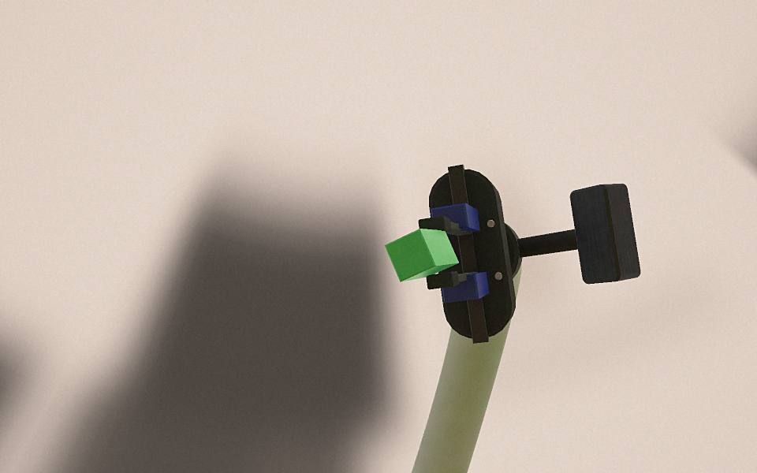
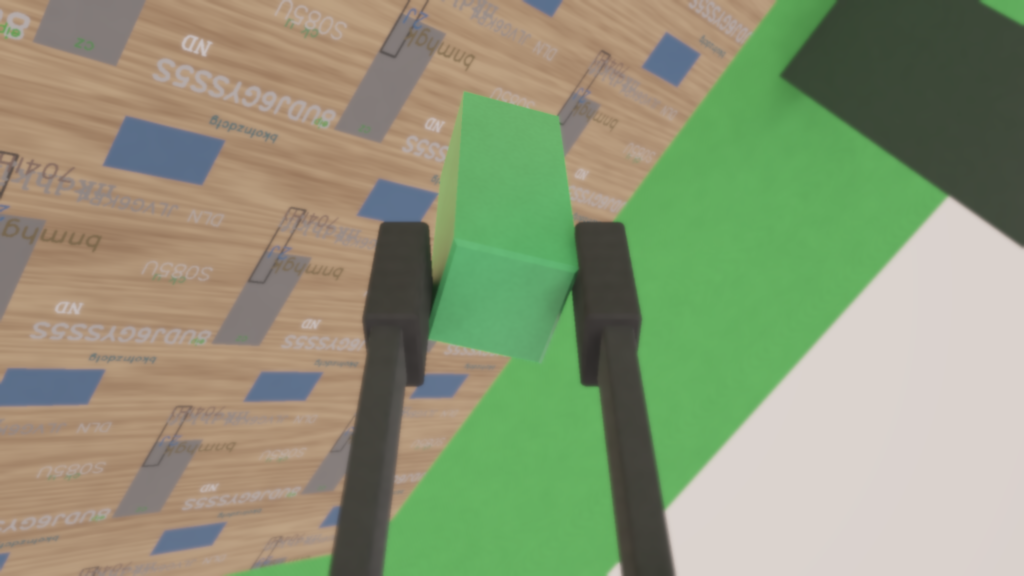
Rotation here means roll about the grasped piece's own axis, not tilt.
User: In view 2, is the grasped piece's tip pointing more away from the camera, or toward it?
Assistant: away
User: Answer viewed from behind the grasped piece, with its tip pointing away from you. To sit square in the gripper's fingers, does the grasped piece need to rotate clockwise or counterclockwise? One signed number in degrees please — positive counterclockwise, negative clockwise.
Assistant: 16
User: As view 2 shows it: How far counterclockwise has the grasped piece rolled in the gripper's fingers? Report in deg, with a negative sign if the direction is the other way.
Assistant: -16
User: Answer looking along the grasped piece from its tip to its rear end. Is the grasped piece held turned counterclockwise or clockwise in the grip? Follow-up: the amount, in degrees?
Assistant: counterclockwise, 16°
